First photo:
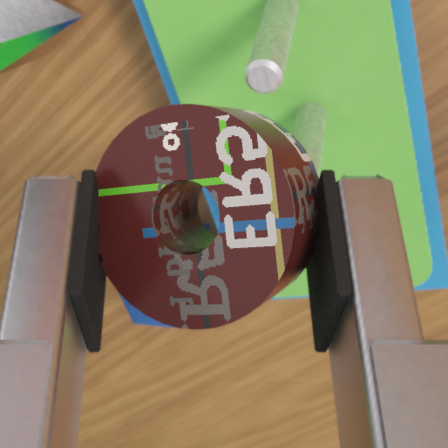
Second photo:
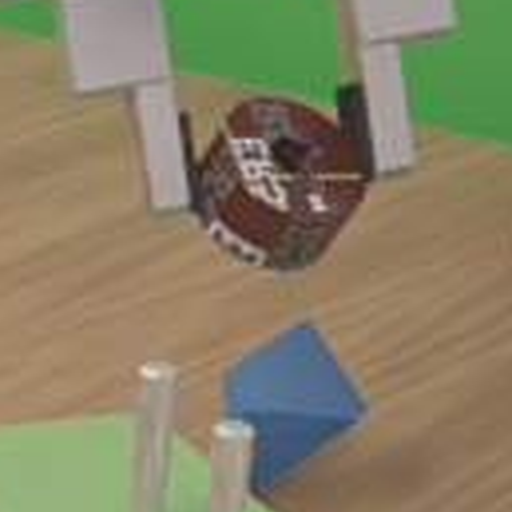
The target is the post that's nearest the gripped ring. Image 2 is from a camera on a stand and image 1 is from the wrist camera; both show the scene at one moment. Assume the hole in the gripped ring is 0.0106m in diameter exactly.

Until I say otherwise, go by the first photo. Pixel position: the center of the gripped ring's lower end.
[227, 206]
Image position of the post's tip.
[262, 79]
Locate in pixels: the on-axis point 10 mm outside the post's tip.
[256, 102]
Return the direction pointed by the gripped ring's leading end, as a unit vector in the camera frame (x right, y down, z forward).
[0.41, -0.05, 0.91]
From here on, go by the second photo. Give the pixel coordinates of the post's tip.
[234, 425]
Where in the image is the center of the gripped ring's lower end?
[259, 210]
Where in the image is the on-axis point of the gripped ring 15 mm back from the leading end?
[292, 162]
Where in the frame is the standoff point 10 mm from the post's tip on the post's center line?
[239, 381]
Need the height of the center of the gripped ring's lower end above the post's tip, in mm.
49 mm
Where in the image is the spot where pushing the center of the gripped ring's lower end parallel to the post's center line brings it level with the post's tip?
[235, 431]
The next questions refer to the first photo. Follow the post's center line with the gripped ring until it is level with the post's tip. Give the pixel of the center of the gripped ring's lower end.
[265, 66]
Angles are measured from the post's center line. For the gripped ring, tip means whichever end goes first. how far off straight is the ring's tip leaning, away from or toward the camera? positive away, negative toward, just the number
+29°
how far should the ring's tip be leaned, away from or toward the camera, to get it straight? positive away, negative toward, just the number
-29°
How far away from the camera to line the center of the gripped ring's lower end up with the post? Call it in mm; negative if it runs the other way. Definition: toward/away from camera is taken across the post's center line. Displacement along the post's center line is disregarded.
3
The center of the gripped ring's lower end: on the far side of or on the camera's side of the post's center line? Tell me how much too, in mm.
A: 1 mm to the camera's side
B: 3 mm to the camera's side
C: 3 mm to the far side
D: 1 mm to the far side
B
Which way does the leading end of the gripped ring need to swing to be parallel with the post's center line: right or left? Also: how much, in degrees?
left, 19°
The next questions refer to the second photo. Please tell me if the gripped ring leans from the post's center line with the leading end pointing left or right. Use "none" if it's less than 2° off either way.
left
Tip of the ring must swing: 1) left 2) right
2
